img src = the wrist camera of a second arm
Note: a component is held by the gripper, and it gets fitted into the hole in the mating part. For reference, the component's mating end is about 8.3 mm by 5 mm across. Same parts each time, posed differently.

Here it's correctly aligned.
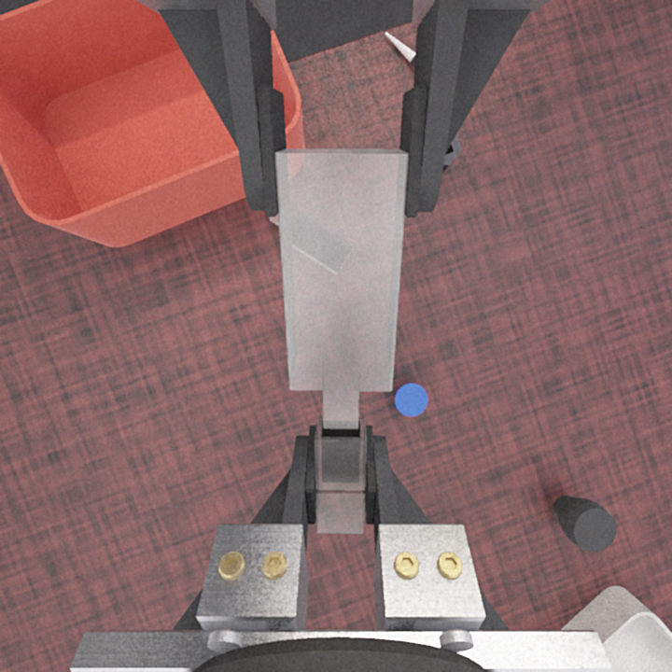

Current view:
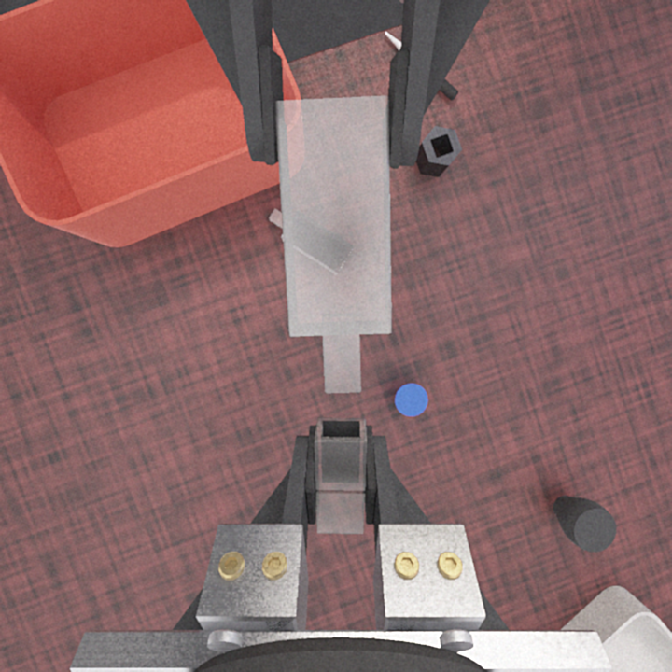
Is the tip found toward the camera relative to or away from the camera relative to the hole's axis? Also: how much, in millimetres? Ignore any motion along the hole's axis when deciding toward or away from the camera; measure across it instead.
Away, 1 mm
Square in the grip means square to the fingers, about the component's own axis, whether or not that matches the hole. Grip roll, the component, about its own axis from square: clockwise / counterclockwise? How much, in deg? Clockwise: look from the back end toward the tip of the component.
Clockwise, 0.7°
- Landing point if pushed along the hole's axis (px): [343, 425]

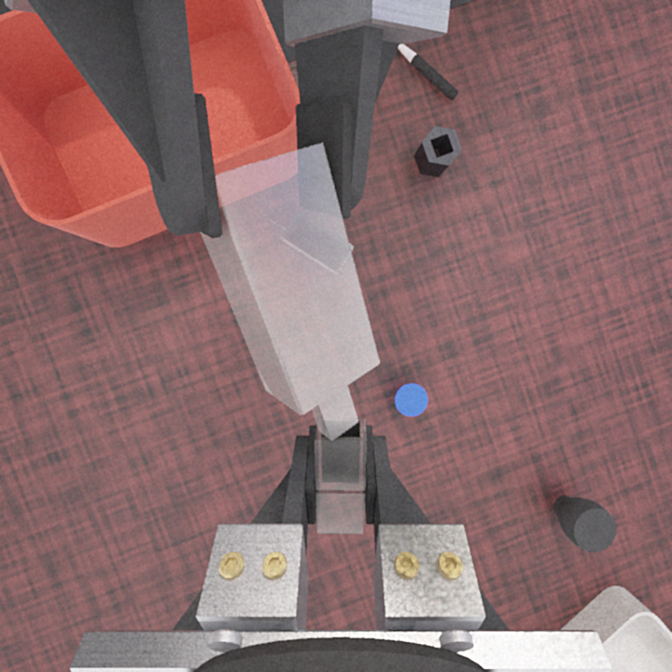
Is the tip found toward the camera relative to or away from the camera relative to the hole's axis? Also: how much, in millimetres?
Toward, 2 mm
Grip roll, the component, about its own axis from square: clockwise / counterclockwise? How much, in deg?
Clockwise, 1.0°
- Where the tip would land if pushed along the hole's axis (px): [339, 433]

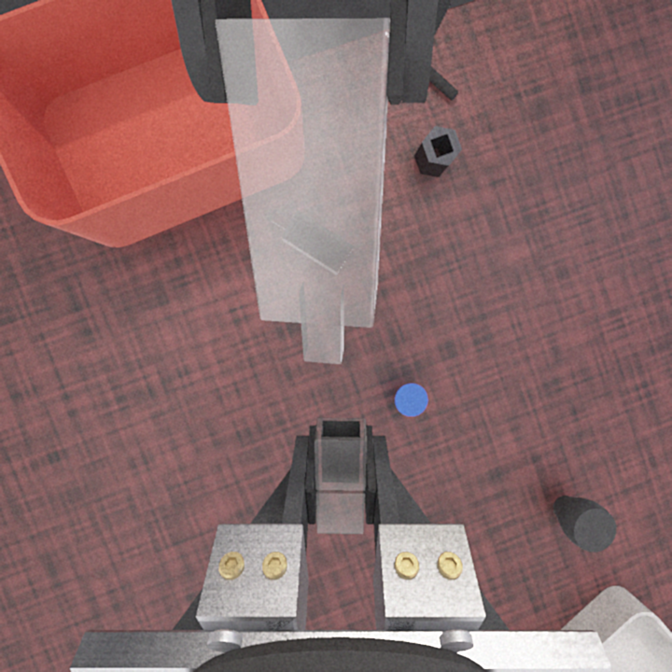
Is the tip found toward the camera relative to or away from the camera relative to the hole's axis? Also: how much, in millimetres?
Away, 1 mm
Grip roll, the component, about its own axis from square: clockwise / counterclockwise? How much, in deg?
Clockwise, 0.1°
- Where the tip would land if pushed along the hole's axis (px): [325, 425]

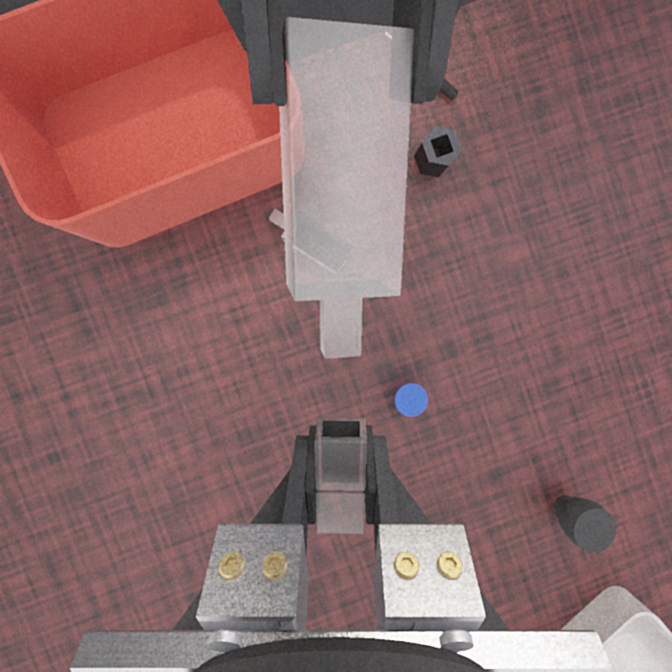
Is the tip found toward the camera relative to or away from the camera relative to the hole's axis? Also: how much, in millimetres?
Away, 2 mm
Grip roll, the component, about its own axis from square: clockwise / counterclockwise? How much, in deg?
Counterclockwise, 1.9°
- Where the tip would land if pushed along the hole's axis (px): [340, 424]

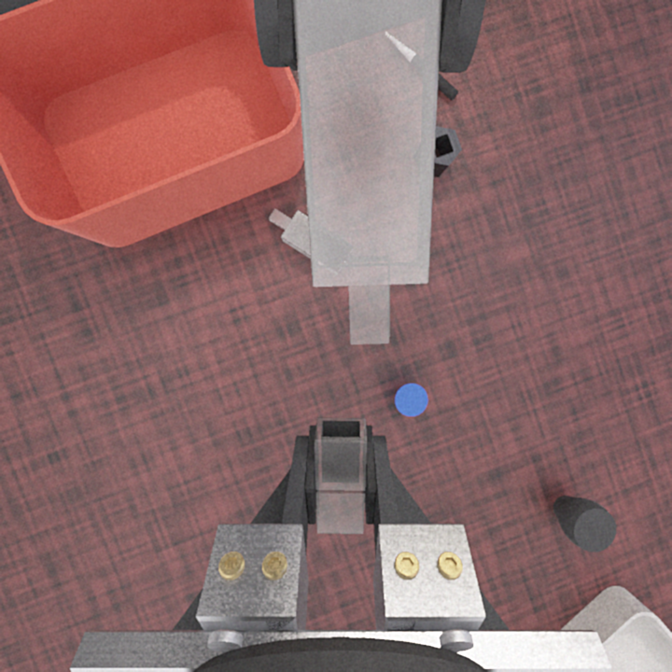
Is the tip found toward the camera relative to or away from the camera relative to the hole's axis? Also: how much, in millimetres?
0 mm
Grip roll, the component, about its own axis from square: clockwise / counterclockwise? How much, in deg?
Clockwise, 0.2°
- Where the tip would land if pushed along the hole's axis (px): [365, 428]
